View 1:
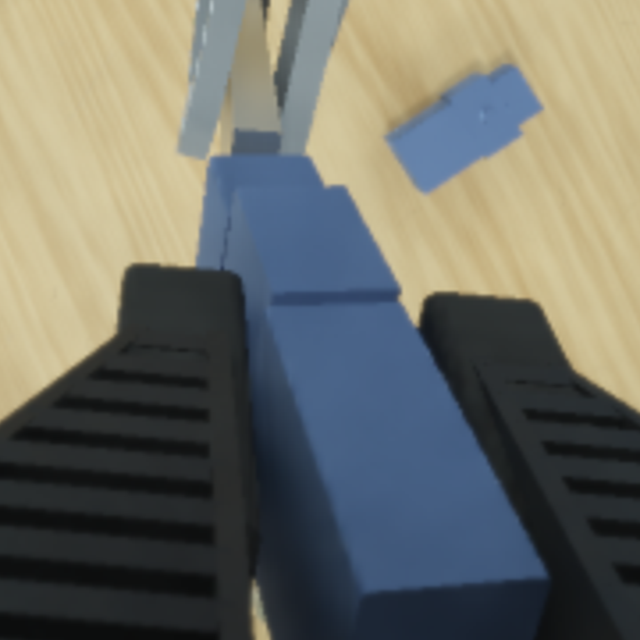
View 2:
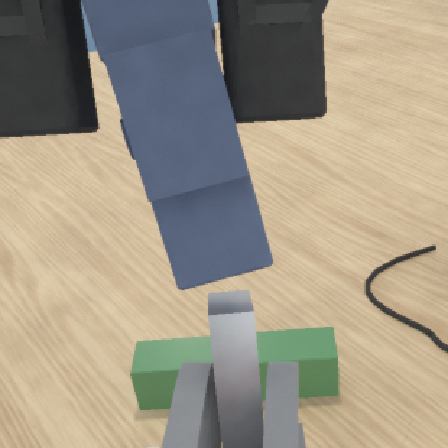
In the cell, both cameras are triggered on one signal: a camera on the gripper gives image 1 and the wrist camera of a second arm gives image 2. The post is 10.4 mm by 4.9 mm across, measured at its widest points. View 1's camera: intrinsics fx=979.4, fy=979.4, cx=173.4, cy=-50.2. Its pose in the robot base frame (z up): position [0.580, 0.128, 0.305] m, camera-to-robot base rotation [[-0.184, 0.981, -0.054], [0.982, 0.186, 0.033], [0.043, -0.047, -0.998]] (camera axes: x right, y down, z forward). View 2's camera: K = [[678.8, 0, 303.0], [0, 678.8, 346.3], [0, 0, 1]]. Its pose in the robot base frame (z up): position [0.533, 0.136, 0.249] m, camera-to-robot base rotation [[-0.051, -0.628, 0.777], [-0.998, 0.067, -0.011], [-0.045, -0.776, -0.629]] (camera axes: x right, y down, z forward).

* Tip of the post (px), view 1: (252, 176)
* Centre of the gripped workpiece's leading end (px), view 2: (225, 267)
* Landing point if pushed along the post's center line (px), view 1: (249, 203)
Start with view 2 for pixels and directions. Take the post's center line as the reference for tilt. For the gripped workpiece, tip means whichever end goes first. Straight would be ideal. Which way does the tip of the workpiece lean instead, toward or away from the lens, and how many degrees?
Toward the lens, 2°
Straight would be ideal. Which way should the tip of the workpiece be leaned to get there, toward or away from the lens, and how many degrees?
Away from the lens, 2°
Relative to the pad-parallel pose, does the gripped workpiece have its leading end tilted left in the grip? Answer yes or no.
No
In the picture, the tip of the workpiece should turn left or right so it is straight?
left
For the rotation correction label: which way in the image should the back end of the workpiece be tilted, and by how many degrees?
Right, 11°
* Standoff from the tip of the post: 3 mm
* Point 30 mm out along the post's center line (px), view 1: (272, 393)
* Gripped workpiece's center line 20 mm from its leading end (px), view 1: (306, 373)
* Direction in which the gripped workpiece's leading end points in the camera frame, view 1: [-0.15, -0.36, 0.92]
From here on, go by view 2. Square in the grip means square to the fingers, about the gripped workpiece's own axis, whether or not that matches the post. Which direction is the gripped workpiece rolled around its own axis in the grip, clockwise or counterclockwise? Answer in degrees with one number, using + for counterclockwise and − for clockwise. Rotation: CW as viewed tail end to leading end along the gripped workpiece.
0
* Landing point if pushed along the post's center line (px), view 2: (228, 295)
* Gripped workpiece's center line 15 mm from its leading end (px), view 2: (187, 135)
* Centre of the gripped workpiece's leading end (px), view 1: (250, 222)
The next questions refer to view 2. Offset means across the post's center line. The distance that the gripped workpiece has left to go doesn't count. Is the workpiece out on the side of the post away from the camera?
Yes
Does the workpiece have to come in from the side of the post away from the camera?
Yes
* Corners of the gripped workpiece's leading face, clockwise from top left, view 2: (185, 268), (264, 247), (274, 265), (177, 292)
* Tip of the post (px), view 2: (229, 301)
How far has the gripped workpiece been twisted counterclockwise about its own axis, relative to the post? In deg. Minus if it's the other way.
0
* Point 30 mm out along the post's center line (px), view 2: (201, 8)
